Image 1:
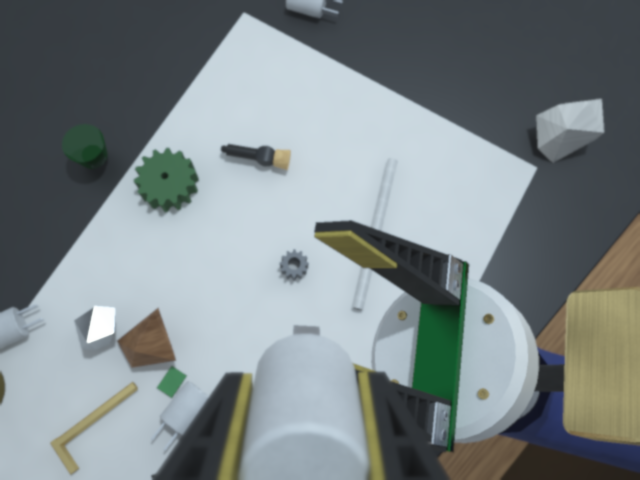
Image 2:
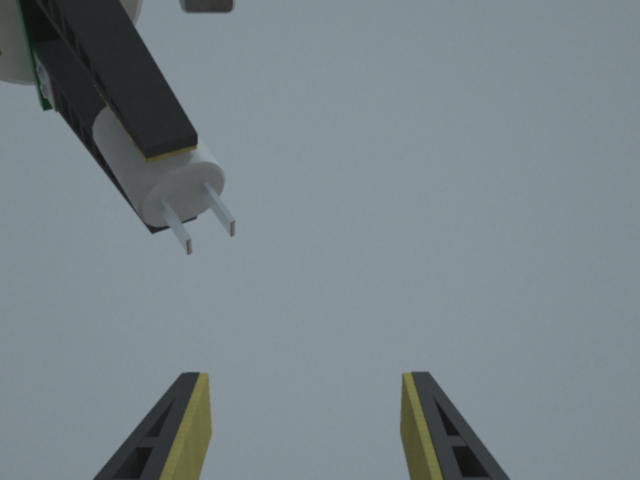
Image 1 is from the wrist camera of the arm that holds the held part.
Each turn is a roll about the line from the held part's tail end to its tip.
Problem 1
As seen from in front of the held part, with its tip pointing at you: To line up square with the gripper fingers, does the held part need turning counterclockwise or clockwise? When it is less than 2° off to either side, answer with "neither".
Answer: clockwise
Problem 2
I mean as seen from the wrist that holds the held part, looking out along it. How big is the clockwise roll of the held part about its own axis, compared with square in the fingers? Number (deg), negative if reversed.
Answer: +4
